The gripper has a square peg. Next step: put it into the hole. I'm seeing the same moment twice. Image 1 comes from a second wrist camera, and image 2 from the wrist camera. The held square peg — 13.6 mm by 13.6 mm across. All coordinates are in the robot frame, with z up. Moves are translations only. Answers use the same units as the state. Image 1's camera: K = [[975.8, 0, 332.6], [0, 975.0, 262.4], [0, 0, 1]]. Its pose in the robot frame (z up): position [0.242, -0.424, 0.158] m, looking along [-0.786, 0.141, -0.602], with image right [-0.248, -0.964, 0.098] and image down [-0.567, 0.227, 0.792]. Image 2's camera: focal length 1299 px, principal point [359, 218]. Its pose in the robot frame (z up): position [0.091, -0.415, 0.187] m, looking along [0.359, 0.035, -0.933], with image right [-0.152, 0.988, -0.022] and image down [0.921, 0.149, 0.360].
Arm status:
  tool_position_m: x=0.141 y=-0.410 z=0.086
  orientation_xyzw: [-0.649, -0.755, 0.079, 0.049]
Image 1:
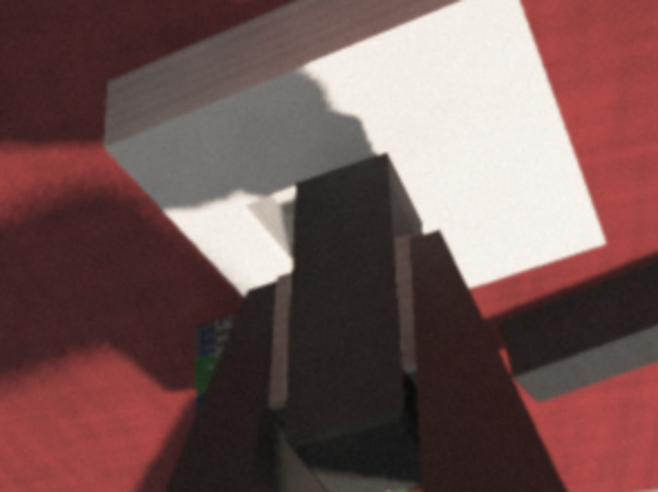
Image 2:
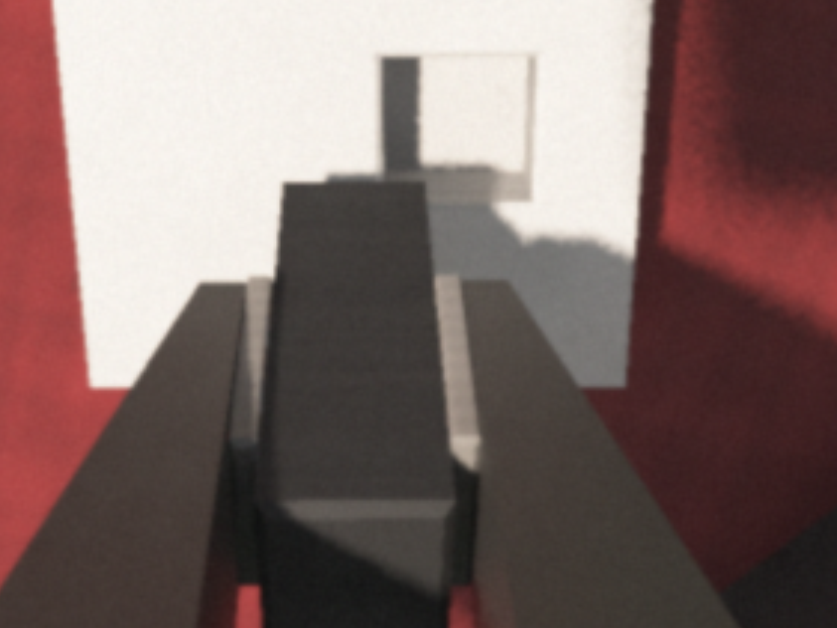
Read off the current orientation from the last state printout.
[-0.649, -0.755, 0.079, 0.049]

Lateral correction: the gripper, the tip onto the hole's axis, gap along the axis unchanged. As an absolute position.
x=0.131 y=-0.401 z=0.086
